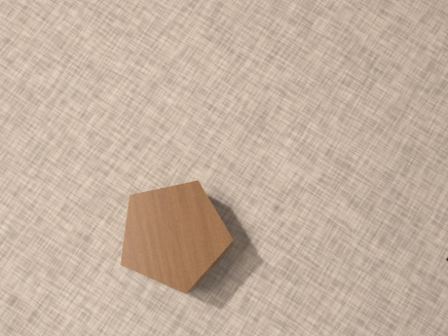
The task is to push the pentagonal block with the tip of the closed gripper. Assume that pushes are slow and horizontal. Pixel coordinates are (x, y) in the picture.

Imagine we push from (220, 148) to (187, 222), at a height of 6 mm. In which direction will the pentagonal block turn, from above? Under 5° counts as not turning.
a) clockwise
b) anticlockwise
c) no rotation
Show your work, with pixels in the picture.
In the picture, it goes mostly down.
The center of mass is at (177, 237).
The push's line passes through the center of mass.
Pushing down, through the center of mass, slides it with almost no turn.
Answer: c
